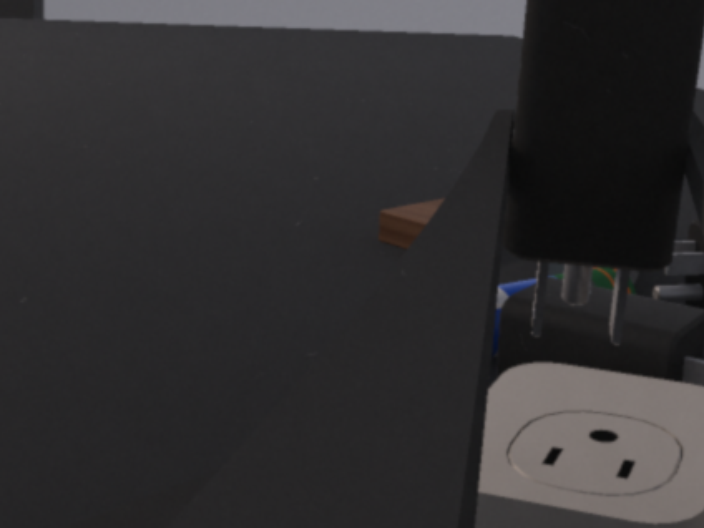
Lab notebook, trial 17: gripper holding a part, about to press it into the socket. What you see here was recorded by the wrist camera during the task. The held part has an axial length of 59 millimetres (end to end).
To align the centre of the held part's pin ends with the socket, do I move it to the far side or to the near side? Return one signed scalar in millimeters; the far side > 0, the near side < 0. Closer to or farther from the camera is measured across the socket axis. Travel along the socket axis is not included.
5.9

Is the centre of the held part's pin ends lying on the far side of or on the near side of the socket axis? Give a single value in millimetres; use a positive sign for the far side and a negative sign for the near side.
-5.9

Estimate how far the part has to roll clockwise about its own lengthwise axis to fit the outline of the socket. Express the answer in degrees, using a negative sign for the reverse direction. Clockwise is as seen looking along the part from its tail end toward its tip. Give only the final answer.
15.9

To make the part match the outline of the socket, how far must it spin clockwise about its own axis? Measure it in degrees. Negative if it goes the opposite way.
15.9

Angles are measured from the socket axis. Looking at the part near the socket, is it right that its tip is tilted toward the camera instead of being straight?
No

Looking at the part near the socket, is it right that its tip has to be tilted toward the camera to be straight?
Yes
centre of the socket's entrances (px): (596, 449)
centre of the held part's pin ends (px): (575, 316)
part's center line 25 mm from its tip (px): (592, 175)
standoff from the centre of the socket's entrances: 25.2 mm
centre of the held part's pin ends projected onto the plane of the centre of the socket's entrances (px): (566, 463)
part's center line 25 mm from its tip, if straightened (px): (584, 168)
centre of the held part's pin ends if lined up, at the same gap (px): (605, 307)
